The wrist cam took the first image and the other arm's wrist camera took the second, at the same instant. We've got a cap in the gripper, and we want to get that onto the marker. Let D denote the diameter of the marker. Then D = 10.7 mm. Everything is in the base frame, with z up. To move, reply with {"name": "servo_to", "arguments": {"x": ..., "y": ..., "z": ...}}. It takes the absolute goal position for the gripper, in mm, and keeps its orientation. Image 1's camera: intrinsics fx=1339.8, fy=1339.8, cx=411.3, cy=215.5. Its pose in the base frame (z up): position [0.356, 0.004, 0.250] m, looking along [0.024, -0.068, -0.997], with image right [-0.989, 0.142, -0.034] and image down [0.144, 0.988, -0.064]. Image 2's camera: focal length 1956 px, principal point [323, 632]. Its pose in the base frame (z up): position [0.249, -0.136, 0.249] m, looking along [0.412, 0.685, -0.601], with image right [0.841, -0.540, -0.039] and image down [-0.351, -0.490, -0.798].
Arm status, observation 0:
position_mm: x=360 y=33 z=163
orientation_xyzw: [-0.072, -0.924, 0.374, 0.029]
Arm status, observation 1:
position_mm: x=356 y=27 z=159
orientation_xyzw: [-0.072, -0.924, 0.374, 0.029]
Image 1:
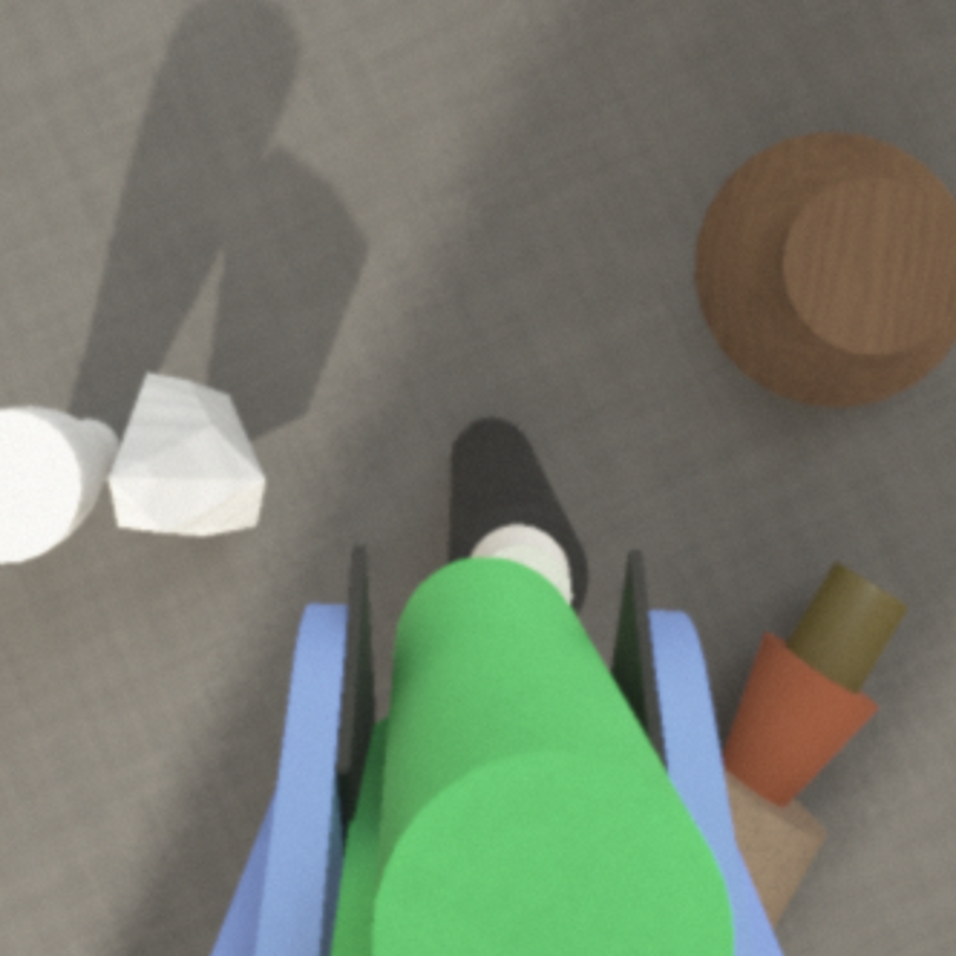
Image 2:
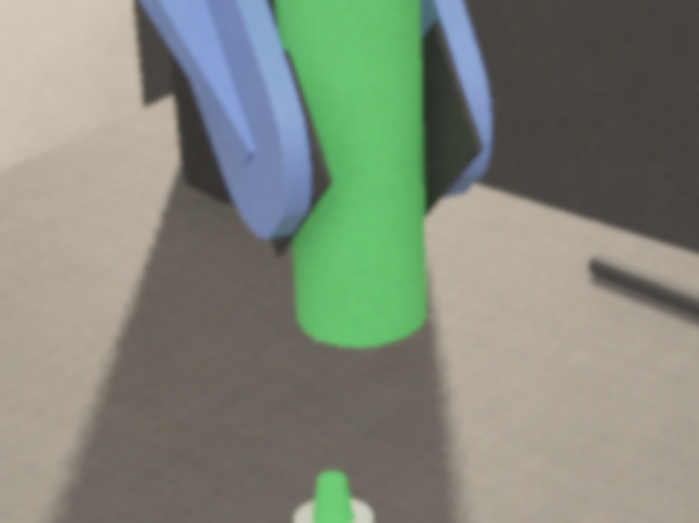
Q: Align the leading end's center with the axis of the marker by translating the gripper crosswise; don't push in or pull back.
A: {"name": "servo_to", "arguments": {"x": 352, "y": 29, "z": 159}}

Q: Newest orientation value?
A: [-0.072, -0.924, 0.374, 0.029]

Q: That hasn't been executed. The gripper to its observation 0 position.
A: {"name": "servo_to", "arguments": {"x": 360, "y": 33, "z": 163}}
